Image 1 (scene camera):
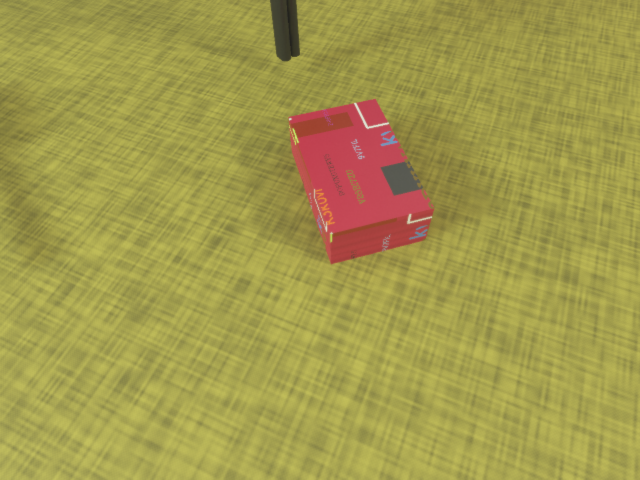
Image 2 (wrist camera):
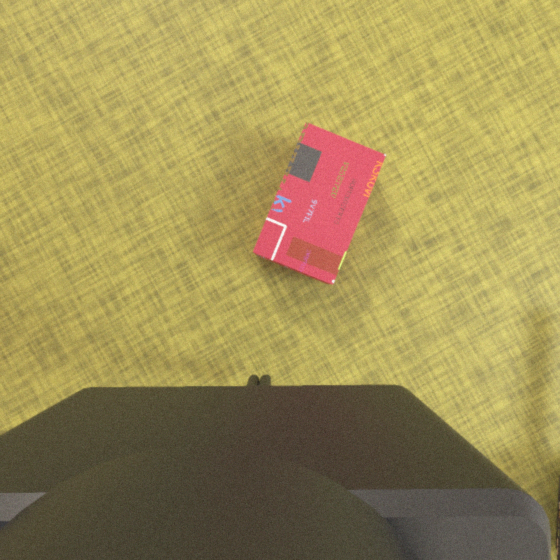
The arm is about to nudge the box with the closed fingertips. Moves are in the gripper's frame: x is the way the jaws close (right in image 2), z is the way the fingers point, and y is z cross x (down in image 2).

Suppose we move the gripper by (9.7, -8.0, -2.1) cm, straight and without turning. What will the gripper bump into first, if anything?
Nothing

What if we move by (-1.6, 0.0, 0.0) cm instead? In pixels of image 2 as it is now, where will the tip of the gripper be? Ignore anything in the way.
(227, 384)

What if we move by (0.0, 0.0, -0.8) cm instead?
(258, 389)

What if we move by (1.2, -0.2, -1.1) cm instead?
(285, 385)
